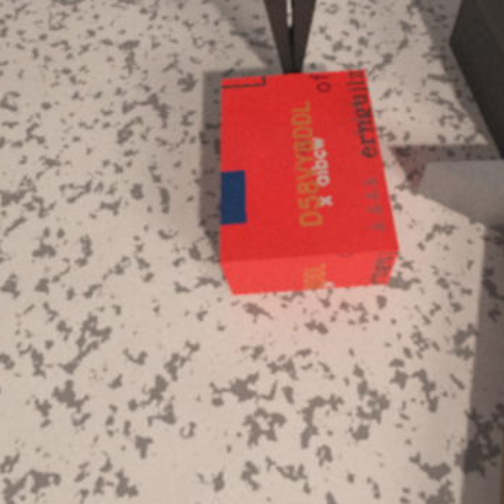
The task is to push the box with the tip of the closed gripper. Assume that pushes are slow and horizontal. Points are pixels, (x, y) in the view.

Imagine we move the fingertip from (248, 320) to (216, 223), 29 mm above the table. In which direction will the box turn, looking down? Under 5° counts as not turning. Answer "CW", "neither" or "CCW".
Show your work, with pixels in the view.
In the view, it goes mostly up.
The center of mass is at (301, 177). Projected to the push's height, it's at (300, 166).
The push's line passes left of the center of mass.
Pushing up, left of the center of mass, turns it clockwise.
Answer: CW
